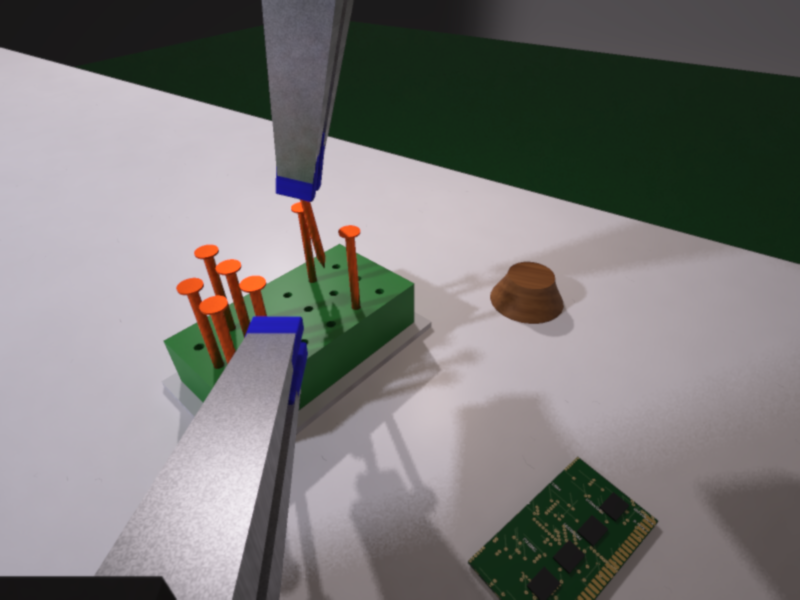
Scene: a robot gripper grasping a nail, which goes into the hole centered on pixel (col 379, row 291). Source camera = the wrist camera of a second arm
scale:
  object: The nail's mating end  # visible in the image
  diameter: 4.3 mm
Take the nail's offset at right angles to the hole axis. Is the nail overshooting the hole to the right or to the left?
left

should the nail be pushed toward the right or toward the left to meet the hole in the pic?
toward the right

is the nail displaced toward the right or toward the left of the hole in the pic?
toward the left

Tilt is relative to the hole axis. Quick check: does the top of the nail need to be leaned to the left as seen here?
No.

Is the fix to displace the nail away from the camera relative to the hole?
No
